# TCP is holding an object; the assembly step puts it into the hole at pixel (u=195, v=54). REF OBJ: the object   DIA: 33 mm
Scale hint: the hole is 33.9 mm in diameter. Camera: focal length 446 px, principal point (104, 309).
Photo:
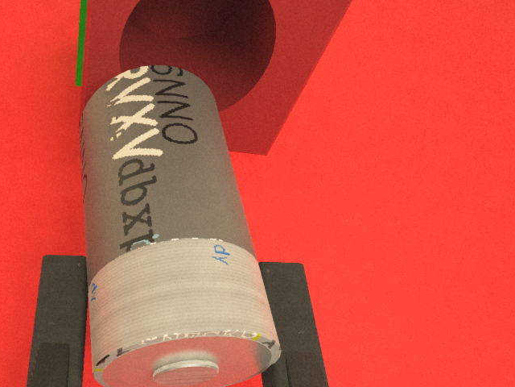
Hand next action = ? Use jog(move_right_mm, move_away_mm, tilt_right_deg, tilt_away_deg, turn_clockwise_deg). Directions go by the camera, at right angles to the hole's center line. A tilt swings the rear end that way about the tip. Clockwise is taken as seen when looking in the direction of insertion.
jog(11.7, -11.6, -6, -2, 0)
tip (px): (147, 128)
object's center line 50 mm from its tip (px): (176, 314)
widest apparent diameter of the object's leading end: 140 px
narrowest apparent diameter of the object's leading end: 110 px
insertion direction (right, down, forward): [0.04, -0.88, 0.48]
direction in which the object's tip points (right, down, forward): [-0.07, -0.89, 0.45]
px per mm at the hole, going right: 4.6
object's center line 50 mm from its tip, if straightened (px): (149, 312)
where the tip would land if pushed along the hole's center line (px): (147, 106)
